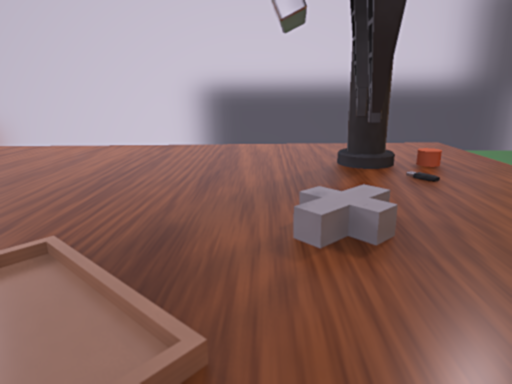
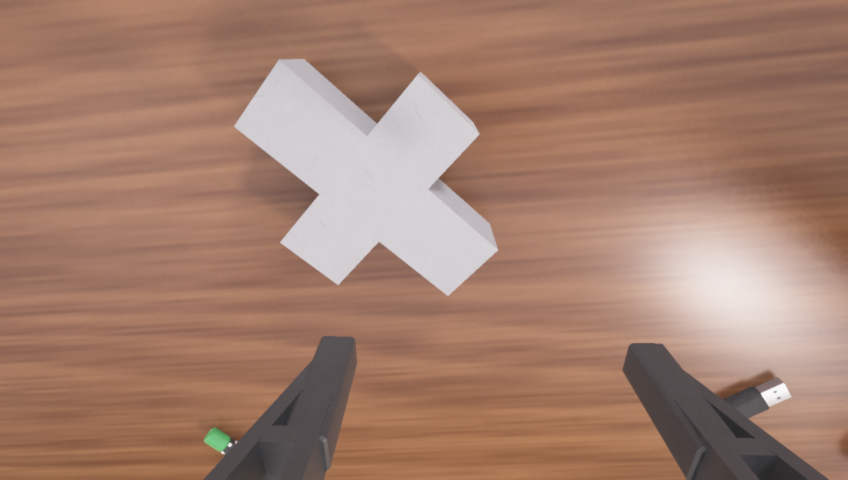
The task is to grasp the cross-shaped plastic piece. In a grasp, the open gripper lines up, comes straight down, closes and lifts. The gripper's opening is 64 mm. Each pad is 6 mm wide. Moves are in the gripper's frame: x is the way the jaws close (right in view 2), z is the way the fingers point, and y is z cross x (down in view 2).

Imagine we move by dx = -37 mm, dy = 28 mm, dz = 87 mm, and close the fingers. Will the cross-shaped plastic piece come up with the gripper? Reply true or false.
false
